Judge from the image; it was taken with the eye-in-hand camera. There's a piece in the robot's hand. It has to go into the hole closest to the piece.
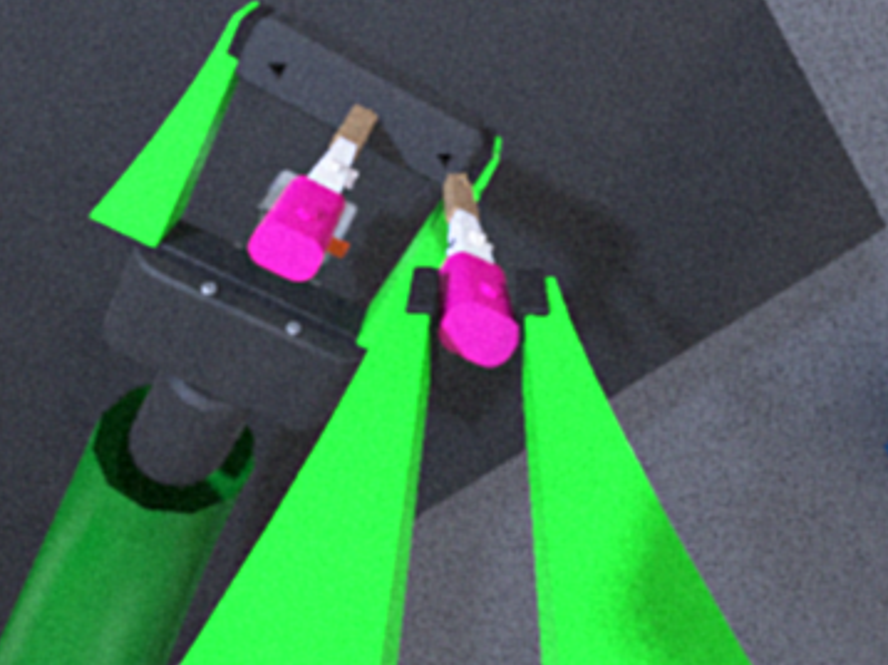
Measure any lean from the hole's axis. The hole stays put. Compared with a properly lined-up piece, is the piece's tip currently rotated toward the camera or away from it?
The tip is rotated 7° away from the camera.
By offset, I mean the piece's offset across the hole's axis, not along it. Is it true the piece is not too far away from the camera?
No
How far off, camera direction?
2 mm too far from the camera.
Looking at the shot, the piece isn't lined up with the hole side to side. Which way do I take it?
Left
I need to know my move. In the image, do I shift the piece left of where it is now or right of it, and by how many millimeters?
Left of it, 4 mm
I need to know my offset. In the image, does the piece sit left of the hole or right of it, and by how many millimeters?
Right of it, 4 mm
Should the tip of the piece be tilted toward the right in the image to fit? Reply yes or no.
yes
